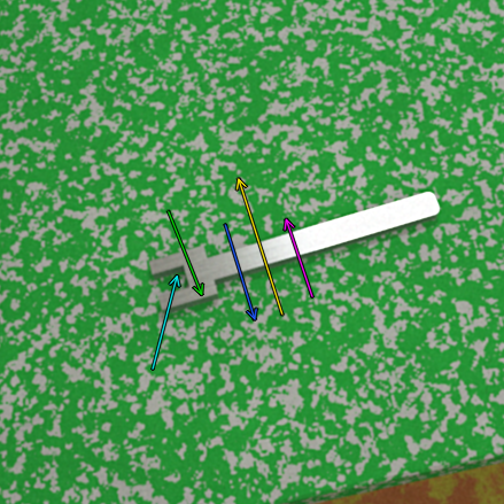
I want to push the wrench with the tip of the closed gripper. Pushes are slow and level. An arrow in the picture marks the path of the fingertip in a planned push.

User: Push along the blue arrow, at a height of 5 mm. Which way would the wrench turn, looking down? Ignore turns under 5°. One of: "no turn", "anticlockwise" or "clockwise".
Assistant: anticlockwise
